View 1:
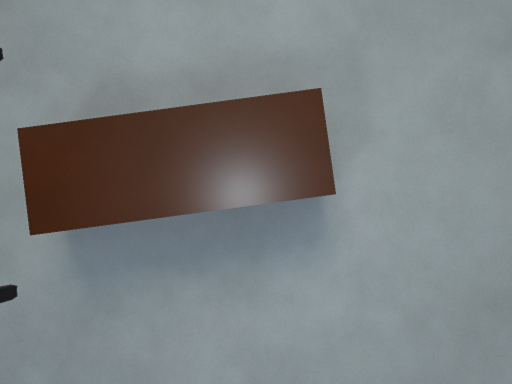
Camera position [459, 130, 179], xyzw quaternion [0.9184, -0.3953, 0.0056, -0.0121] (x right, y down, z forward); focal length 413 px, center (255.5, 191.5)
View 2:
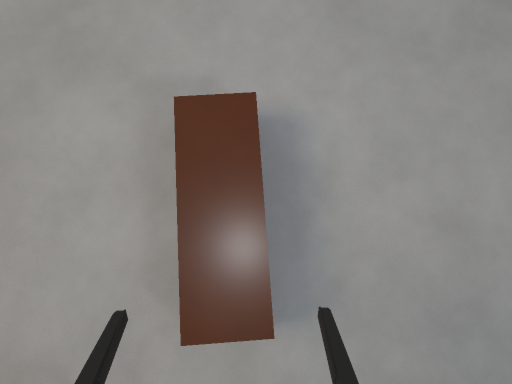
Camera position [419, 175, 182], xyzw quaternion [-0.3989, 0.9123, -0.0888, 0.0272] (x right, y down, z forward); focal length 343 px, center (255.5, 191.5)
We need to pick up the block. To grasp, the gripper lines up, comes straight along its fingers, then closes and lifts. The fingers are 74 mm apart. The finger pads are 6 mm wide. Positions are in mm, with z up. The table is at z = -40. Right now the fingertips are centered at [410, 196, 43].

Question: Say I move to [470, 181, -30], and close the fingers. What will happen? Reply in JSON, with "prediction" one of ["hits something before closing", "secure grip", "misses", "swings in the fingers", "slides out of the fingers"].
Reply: {"prediction": "hits something before closing"}

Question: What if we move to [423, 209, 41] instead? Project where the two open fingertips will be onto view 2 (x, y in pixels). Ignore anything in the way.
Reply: [82, 311] and [271, 308]

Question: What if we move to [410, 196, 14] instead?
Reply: [148, 304] and [306, 301]

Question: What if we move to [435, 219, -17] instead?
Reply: [103, 290] and [236, 288]

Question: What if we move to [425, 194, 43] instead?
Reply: [107, 281] and [295, 278]
